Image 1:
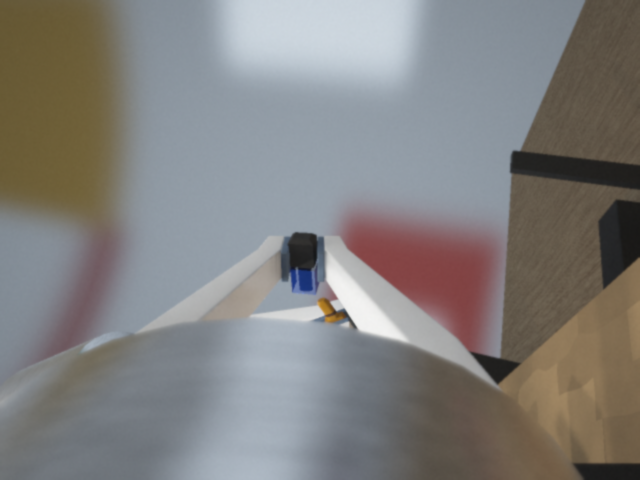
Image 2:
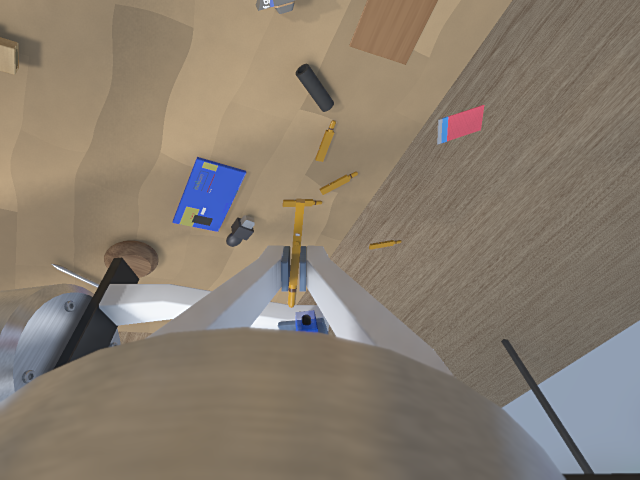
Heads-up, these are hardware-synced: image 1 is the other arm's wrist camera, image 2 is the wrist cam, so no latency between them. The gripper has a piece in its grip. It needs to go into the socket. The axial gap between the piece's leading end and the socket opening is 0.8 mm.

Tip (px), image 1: x=321, y=299
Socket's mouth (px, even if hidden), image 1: x=306, y=288
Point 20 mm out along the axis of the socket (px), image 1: x=309, y=326
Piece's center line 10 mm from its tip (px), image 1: x=333, y=316
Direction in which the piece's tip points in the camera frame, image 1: [-0.47, -0.71, -0.52]
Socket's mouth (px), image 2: x=306, y=320
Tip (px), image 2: x=291, y=306
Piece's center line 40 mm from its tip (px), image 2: x=300, y=204
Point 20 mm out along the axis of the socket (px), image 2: x=306, y=284
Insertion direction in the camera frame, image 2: [-0.02, 0.73, 0.68]
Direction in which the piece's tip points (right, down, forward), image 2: [-0.10, 0.95, 0.31]
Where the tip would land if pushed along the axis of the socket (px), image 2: x=291, y=307
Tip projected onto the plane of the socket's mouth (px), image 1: x=321, y=298

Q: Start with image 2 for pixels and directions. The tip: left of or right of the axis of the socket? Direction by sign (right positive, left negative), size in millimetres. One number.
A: -5.7

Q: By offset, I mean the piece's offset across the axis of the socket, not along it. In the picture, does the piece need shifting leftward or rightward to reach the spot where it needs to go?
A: It needs shifting rightward.

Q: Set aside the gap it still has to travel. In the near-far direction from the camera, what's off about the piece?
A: It's too far from the camera.

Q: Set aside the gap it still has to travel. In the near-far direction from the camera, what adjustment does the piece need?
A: Move it nearer the camera.

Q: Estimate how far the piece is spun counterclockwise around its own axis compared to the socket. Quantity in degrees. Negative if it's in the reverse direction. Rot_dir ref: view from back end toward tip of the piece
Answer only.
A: -9

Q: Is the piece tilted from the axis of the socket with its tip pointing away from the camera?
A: No

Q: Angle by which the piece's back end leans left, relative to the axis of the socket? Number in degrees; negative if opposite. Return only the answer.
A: -6

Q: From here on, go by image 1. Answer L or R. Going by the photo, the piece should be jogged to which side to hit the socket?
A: L

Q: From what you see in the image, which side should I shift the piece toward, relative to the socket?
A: The left
